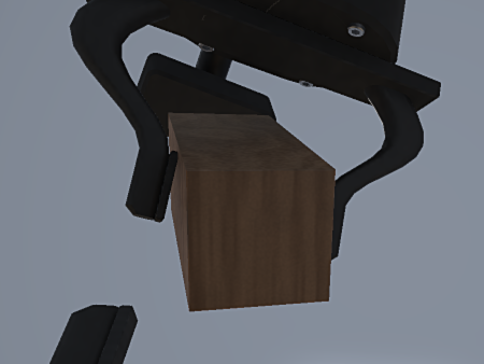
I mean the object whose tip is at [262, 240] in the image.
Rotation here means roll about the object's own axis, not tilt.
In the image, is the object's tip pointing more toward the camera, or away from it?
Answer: toward
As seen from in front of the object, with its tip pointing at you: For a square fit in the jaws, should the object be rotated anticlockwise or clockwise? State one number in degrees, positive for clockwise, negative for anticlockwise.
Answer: 17
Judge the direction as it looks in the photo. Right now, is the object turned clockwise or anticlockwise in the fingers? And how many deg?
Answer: anticlockwise, 17°
